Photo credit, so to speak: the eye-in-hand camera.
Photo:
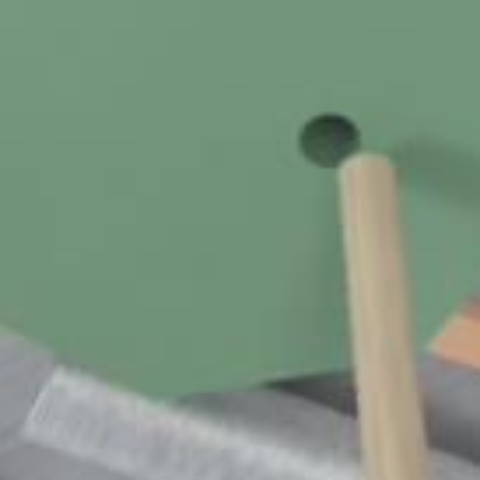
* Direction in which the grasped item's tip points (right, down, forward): [-0.09, -0.80, 0.59]
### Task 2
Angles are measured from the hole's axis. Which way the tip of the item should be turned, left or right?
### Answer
It should be turned to the right.
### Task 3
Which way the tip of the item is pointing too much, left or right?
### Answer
It points too much to the left.
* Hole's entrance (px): (330, 141)
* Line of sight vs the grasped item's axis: 50 degrees
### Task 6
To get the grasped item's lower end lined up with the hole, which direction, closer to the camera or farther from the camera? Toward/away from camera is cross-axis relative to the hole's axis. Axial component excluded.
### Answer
Closer
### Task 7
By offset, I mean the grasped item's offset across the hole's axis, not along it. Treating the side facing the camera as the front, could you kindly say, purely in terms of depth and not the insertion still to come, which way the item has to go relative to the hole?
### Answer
Toward the front
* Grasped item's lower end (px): (366, 172)
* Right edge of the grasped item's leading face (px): (394, 171)
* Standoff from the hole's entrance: 3.6 mm
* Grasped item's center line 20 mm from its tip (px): (381, 322)
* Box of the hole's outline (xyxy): [299, 113, 361, 168]
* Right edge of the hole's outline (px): (361, 143)
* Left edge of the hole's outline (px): (299, 140)
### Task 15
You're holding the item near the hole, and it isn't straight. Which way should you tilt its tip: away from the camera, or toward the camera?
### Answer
away
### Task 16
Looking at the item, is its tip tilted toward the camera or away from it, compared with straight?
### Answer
toward
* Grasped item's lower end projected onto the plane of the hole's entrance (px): (366, 156)
